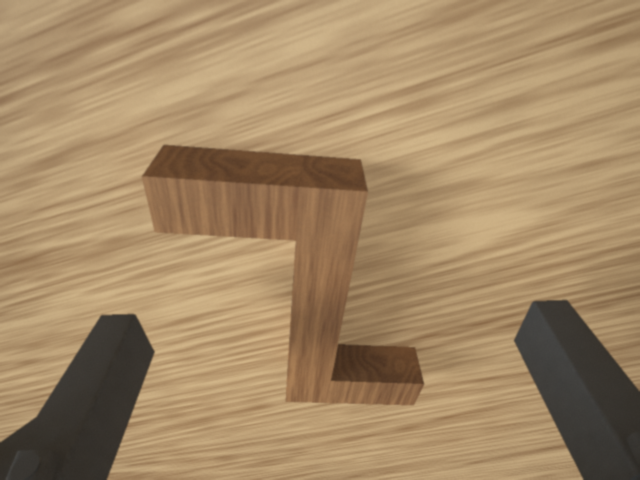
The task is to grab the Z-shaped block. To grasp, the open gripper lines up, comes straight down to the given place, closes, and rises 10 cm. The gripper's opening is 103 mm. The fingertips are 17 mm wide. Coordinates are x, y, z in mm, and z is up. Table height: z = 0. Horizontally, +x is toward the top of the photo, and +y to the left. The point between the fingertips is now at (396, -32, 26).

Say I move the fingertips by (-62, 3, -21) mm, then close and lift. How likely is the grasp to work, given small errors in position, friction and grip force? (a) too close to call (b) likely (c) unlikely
a
